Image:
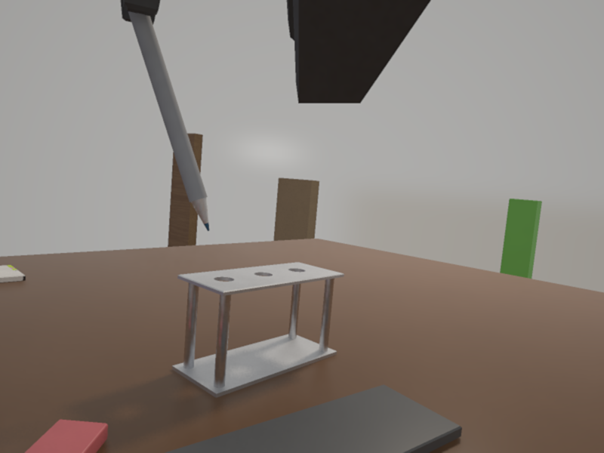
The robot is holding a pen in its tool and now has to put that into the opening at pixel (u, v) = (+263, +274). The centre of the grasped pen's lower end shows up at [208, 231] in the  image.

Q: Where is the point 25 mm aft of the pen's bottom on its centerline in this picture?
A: [192, 180]
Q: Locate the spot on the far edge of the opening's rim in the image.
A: [262, 272]
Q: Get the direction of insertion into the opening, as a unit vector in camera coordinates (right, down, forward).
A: [-0.08, 0.99, 0.09]
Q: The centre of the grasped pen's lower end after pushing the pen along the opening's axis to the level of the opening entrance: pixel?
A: [205, 274]
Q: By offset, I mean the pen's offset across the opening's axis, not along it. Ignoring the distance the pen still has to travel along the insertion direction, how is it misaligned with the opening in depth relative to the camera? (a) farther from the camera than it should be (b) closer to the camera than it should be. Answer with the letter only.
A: b
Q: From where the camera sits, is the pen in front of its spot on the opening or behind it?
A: in front
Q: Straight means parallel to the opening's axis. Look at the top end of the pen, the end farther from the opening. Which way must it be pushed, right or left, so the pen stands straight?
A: Right
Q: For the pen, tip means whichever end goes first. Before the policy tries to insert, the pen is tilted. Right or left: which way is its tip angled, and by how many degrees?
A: Right, 21 degrees
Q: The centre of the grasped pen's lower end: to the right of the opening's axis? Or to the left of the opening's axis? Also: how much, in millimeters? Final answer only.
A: 28 mm left
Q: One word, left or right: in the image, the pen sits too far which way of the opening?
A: left
